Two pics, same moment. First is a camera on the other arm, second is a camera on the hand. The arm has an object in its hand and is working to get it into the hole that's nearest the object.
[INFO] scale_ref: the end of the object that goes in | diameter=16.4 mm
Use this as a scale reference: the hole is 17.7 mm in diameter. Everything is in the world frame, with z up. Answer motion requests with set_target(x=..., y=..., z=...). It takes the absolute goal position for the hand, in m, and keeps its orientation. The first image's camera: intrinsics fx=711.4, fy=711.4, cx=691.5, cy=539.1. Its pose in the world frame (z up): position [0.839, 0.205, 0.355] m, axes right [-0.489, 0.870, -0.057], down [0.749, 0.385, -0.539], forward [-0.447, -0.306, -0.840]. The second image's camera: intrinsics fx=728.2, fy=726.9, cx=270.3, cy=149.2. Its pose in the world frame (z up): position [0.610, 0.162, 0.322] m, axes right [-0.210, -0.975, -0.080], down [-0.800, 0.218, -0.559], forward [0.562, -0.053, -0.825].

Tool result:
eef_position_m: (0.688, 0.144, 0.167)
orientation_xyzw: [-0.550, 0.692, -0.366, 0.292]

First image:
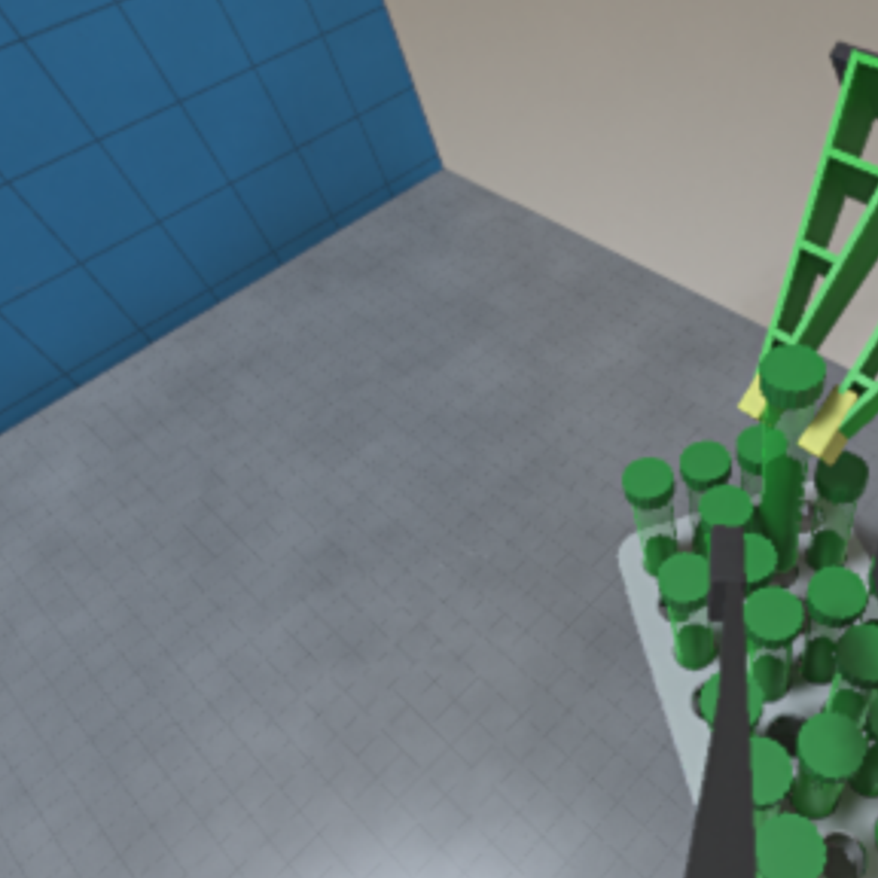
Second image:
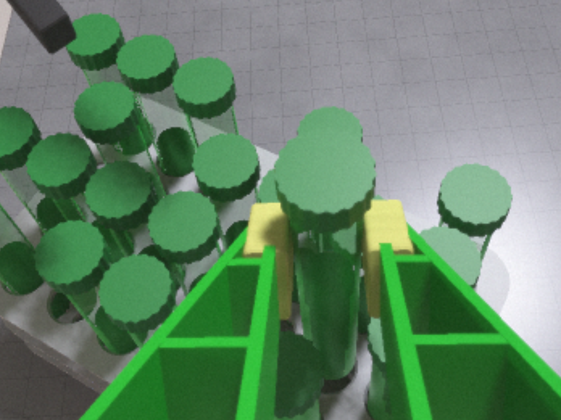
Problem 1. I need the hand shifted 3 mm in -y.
set_target(x=0.688, y=0.141, z=0.167)
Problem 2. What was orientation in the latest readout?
[-0.550, 0.692, -0.366, 0.292]
